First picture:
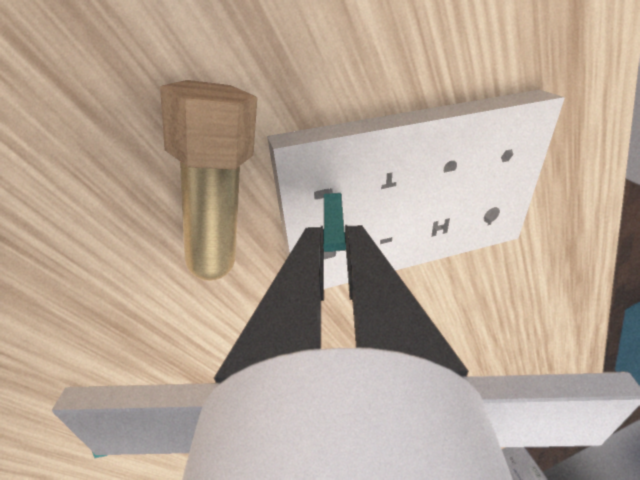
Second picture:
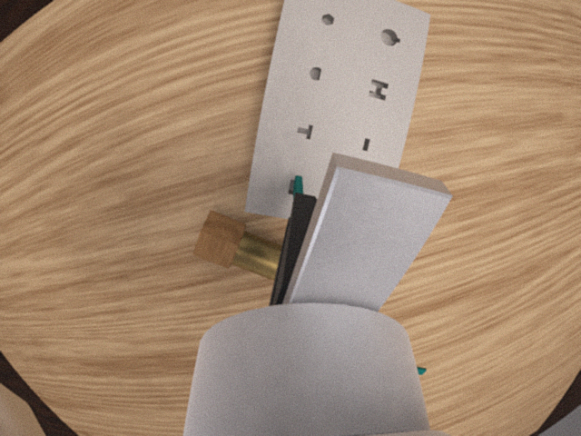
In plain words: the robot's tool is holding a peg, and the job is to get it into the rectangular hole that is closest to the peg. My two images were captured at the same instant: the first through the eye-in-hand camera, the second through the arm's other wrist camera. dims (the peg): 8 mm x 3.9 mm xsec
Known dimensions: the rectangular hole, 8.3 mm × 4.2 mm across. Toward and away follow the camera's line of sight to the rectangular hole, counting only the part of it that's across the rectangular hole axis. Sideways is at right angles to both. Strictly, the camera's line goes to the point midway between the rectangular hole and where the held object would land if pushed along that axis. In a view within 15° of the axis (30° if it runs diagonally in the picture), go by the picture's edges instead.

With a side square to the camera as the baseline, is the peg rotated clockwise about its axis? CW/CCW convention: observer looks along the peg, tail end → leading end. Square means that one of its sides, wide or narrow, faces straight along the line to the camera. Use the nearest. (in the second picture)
Yes

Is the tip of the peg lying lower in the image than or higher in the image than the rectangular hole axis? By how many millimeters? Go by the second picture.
Higher, 3.4 mm

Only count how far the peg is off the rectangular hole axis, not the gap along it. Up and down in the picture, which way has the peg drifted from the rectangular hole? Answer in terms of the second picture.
Up

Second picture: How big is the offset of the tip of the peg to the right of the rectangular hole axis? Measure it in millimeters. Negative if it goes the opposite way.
2.4

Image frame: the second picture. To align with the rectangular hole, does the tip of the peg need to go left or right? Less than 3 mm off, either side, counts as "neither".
neither

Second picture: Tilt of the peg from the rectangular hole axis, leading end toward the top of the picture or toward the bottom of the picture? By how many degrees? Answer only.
Up, 16°

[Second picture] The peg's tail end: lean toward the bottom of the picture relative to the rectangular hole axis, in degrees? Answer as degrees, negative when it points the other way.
16
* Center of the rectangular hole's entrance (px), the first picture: [323, 194]
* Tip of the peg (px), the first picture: [332, 197]
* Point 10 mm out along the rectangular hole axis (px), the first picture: [330, 205]
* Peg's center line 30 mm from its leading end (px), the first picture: [334, 237]
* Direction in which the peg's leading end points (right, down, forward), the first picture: [0.00, -0.61, 0.79]
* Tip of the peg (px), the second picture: [297, 181]
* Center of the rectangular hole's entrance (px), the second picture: [293, 187]
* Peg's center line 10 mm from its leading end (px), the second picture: [298, 191]
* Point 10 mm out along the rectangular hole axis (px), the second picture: [294, 192]
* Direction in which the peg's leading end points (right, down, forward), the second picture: [0.00, -0.61, 0.79]
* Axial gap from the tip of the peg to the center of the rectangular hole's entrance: 1.3 mm
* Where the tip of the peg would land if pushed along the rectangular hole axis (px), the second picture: [297, 181]
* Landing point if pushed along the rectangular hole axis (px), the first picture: [331, 195]

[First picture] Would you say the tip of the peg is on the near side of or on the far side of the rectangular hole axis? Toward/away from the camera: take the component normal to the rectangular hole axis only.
Far side

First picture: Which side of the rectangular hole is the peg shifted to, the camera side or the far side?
The far side, 3.1 mm.
